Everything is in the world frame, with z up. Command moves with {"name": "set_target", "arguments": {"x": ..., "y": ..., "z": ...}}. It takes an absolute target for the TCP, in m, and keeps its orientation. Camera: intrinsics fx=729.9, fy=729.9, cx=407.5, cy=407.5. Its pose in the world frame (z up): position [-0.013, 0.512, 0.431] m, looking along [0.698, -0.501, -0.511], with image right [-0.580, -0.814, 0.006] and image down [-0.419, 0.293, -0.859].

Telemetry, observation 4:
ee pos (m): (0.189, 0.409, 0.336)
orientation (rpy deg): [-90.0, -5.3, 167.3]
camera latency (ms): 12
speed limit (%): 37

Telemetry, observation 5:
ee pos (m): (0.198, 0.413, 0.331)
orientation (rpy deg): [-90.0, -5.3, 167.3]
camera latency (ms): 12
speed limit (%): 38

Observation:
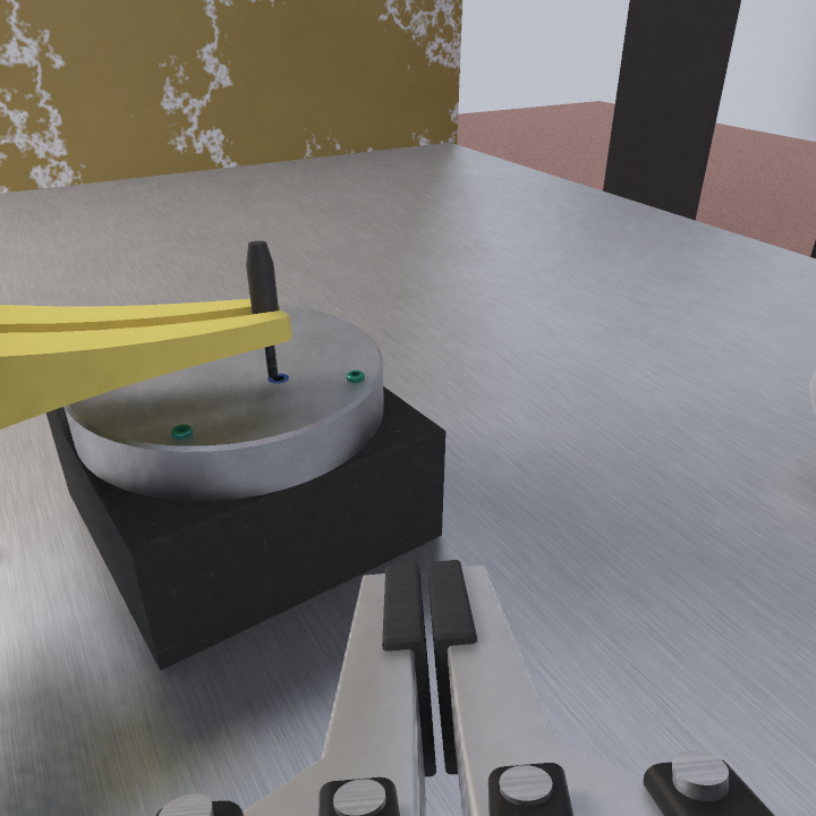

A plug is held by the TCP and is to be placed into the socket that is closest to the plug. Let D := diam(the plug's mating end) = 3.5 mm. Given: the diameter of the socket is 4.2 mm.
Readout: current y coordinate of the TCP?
0.413 m

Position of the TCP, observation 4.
(0.189, 0.409, 0.336)

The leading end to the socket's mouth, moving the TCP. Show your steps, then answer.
Now at (0.198, 0.413, 0.331)
Move by (0.002, -0.003, -0.003)
x: 0.198 + 0.002 = 0.200
y: 0.413 - 0.003 = 0.410
z: 0.331 - 0.003 = 0.328
Answer: {"name": "set_target", "arguments": {"x": 0.200, "y": 0.410, "z": 0.328}}
